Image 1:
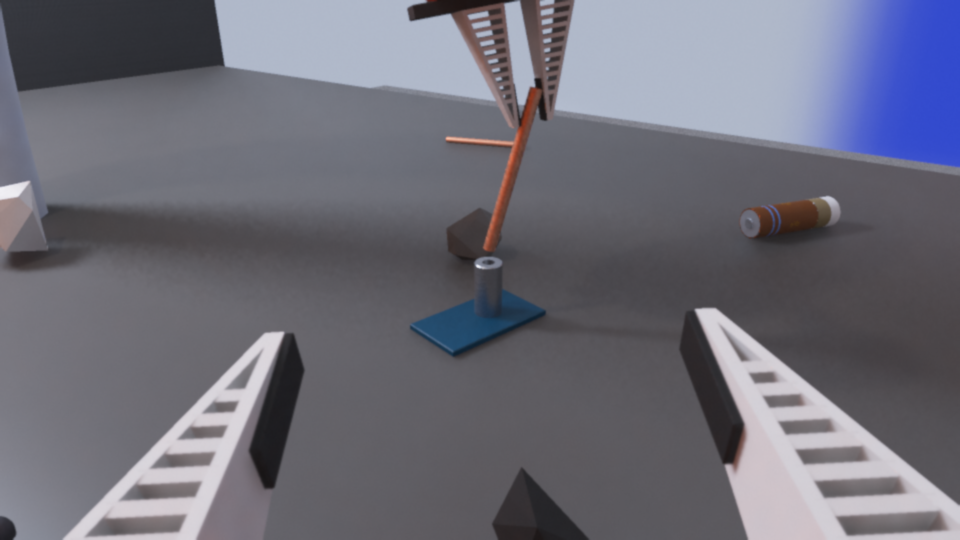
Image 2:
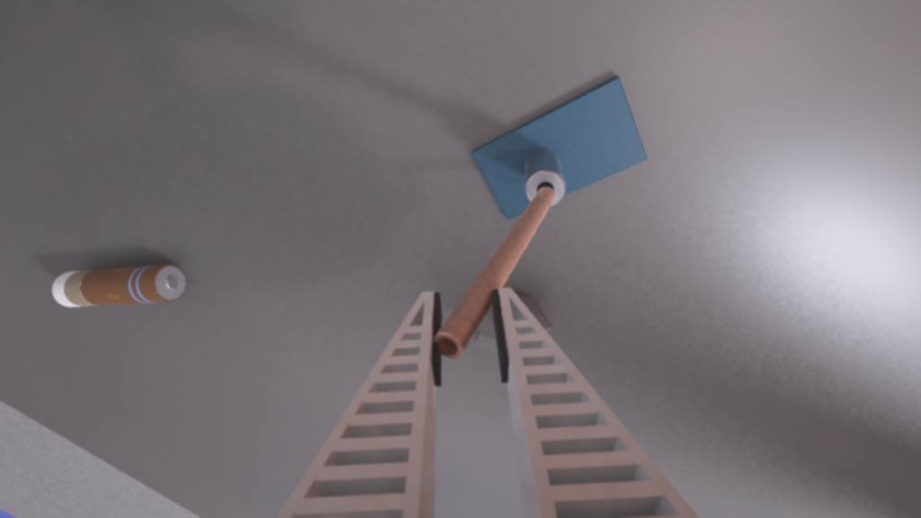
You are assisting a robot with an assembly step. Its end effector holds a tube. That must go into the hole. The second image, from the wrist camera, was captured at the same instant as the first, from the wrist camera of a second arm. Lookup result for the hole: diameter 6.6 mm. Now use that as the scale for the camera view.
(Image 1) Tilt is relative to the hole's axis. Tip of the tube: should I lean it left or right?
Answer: Right.
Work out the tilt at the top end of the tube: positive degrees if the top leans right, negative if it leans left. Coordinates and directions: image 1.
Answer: +15°
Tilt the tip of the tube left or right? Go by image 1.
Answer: Right
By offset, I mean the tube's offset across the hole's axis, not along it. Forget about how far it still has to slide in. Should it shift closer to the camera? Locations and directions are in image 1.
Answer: No
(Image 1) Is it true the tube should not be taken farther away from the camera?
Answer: No
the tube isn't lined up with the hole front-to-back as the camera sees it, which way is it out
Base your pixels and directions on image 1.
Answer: forward, toward the camera
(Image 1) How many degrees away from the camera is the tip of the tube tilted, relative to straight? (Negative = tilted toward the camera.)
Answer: -4°
